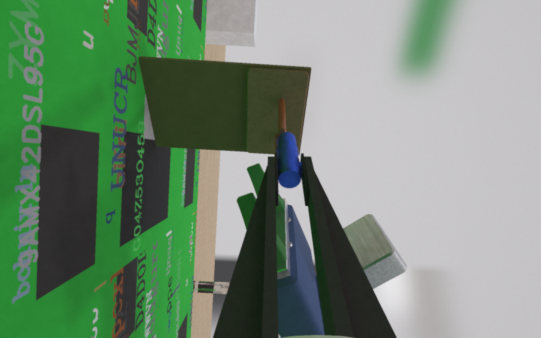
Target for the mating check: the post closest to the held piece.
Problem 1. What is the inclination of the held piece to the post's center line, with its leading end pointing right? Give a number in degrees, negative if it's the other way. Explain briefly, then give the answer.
Leading end at (286, 140)
30 mm back along its center line: (288, 163)
If it were straight, that would be at (287, 163)
The difference has a component of 0.9 px right
At about 1.55 px/mm, that's 0.9 / 1.55 = 0.6 mm
Its back end leans asin(0.6 / 30) = 1° that way, so its leading end points left
Answer: -1
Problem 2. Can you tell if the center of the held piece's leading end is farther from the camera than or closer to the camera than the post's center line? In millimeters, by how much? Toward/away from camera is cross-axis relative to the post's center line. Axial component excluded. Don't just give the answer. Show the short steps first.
Leading end at (286, 140), post at (282, 132)
Gap along the axis ≈ 10.1 mm
Pushed straight on, it lands at (286, 133)
Its miss has a component of 1.1 px farther from the camera
Scale that way ≈ 1.16 px/mm
Offset = 1.1 / 1.16 = 0.9 mm
Answer: 0.9 mm farther
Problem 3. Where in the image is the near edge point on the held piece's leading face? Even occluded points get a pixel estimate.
(286, 131)
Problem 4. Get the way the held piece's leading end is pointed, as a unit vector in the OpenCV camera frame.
[0.00, -0.59, 0.81]
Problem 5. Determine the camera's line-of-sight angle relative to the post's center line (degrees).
29
